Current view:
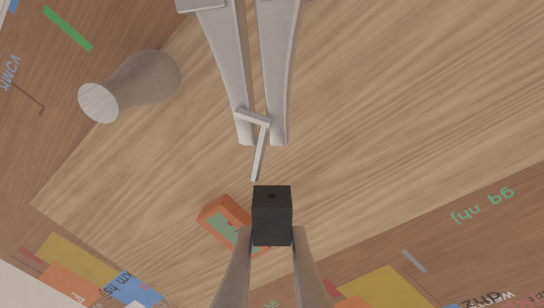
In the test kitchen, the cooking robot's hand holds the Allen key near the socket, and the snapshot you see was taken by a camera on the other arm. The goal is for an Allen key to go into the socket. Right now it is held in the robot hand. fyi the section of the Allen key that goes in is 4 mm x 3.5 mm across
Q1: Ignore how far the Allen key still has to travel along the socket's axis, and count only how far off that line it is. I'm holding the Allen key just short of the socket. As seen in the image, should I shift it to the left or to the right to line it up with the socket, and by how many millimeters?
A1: To the right, 8 mm
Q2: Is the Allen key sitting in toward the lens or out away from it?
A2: in
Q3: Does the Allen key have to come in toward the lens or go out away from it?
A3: out
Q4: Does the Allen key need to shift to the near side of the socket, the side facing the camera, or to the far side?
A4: far
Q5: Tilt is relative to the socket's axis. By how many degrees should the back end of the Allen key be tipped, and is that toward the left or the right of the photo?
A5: 9°, toward the left.
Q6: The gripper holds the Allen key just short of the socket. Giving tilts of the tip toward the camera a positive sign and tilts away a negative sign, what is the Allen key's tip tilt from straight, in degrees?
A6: -16°
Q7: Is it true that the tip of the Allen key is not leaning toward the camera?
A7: Yes
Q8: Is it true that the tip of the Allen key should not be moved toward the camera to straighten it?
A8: No
